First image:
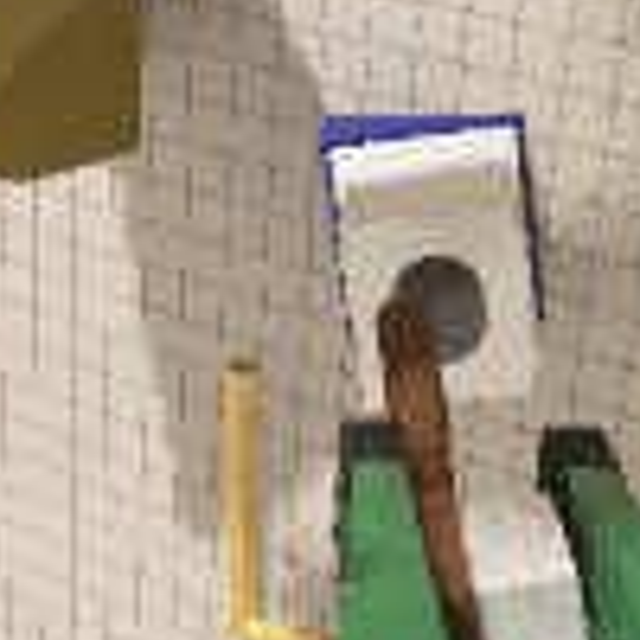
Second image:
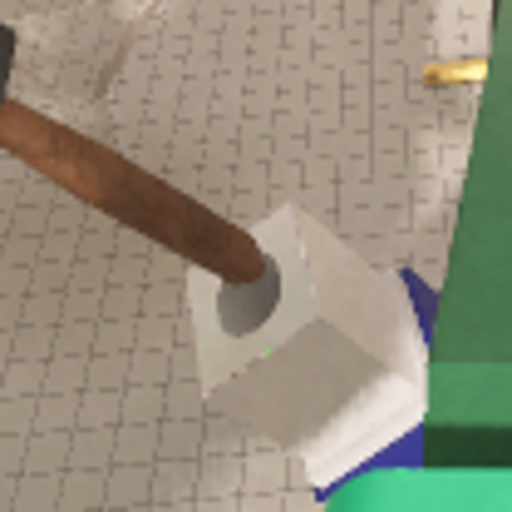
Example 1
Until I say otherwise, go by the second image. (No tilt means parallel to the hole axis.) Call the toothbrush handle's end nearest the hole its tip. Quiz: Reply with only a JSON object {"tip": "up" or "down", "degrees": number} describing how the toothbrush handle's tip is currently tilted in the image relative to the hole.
{"tip": "up", "degrees": 5}

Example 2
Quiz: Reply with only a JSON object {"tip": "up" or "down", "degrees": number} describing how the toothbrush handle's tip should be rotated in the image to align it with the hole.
{"tip": "down", "degrees": 5}

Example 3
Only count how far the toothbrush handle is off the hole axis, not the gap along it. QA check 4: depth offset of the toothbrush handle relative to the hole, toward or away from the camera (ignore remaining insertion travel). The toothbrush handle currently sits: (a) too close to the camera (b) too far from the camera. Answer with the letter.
a

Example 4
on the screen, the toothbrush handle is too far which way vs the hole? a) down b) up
b

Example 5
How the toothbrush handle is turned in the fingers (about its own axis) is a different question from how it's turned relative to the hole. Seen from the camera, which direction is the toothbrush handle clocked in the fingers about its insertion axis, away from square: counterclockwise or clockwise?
counterclockwise

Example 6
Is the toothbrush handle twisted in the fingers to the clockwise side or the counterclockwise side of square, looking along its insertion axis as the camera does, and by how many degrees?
the counterclockwise side, 11 degrees

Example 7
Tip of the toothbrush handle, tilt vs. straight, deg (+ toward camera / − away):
-2°

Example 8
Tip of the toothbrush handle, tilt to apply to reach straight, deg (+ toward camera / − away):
2°

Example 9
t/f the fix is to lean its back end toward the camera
false
